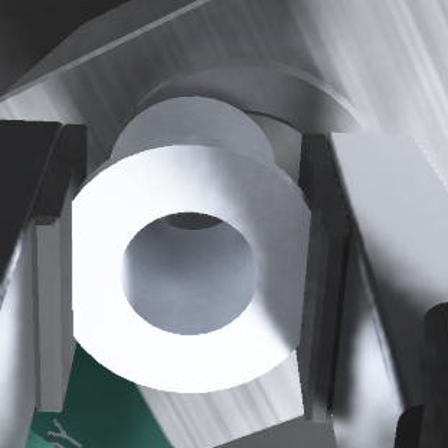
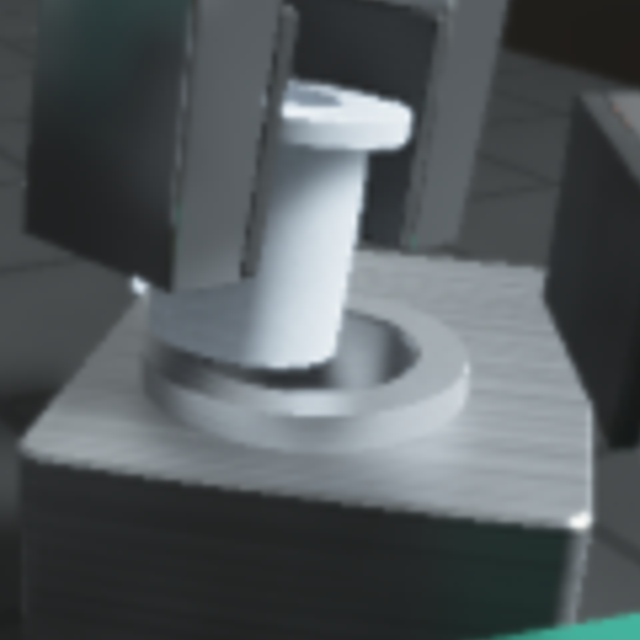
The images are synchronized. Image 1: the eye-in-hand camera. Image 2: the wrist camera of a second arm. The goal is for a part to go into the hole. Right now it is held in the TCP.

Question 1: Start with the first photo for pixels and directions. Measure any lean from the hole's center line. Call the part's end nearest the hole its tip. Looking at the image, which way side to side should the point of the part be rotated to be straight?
Right
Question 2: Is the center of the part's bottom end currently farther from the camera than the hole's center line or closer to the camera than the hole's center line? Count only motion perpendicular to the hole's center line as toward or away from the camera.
closer
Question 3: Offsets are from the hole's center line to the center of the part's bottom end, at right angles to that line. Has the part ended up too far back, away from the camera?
No
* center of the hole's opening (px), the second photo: [305, 345]
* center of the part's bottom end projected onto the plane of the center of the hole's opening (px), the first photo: [195, 172]
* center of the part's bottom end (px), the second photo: [240, 332]
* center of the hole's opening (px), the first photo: [241, 208]
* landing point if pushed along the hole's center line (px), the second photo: [239, 349]
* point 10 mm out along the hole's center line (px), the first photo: [230, 247]
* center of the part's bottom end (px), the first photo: [192, 177]
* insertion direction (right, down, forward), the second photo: [-0.02, 0.95, 0.31]
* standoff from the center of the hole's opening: 1.6 mm
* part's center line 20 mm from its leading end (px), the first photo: [189, 270]
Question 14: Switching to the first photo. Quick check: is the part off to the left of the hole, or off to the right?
It's off to the left.
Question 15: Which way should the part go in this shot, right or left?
It should go right.
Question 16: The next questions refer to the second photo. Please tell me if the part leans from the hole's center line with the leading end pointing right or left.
left
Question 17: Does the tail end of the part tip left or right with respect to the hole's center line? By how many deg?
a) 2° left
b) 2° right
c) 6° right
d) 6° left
c
